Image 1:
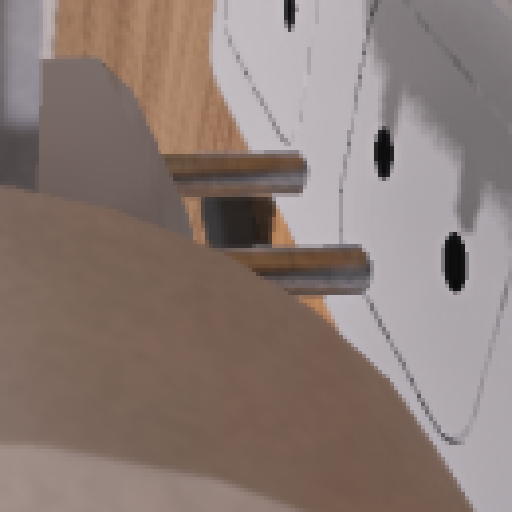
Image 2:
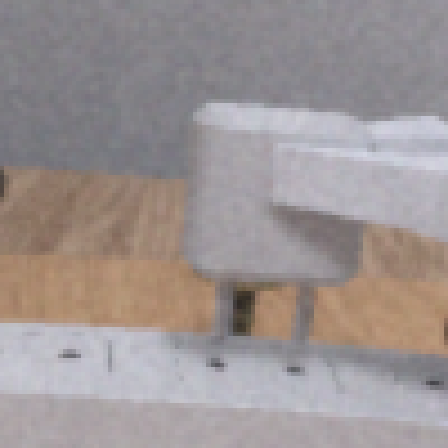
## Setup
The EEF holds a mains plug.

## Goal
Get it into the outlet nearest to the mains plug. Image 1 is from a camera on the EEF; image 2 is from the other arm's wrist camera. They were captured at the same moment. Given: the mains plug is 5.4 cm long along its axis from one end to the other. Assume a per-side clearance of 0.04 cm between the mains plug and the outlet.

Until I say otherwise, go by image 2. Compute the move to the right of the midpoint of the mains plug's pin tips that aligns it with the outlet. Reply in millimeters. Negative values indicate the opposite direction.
-0.2
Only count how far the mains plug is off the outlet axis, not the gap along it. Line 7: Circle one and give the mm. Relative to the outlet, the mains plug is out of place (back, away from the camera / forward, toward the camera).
Forward, toward the camera, 1.1 mm
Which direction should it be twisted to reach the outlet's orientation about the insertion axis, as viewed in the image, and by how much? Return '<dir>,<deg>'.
clockwise,4
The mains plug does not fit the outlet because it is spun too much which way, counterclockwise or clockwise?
counterclockwise
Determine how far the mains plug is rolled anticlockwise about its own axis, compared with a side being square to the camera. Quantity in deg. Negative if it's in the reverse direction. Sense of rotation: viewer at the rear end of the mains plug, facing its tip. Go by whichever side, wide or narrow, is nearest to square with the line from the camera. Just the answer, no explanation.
13
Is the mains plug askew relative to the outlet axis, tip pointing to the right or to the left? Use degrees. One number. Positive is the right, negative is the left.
0
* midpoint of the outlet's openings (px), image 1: (417, 204)
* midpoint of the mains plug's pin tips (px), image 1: (332, 217)
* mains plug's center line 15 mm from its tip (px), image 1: (167, 222)
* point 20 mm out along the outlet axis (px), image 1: (195, 211)
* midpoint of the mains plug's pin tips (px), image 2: (260, 339)
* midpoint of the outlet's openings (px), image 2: (256, 367)
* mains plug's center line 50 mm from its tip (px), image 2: (283, 130)
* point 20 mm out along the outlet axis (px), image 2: (265, 287)
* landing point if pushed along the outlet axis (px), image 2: (256, 369)
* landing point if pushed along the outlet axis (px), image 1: (415, 215)
